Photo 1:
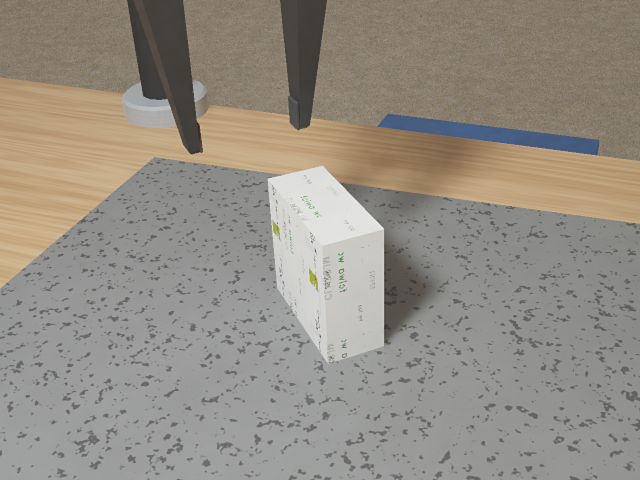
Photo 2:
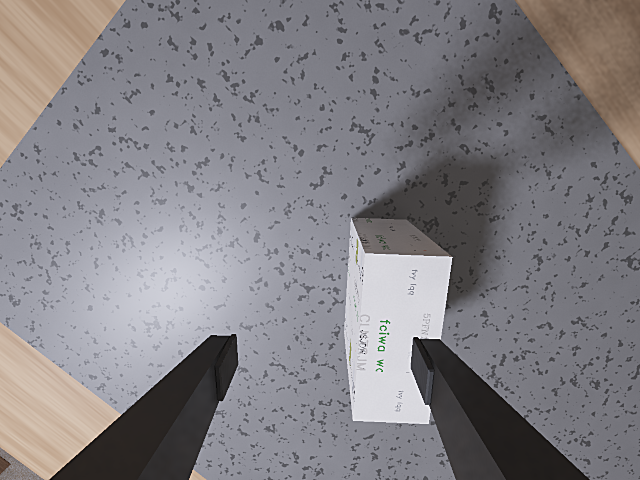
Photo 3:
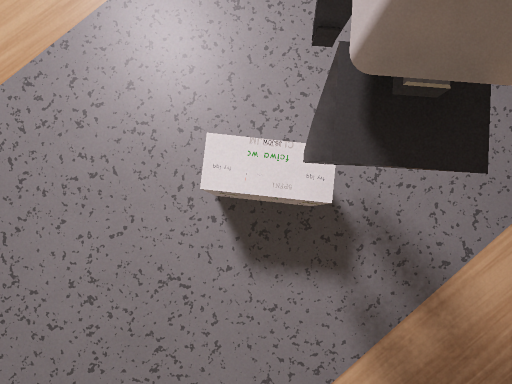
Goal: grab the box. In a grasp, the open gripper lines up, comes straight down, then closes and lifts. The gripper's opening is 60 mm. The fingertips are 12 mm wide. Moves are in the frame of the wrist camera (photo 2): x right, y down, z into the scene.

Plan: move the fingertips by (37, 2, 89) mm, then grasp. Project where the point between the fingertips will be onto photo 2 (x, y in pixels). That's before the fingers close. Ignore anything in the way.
(383, 305)

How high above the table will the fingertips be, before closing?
46 mm

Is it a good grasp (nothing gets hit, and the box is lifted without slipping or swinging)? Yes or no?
Yes
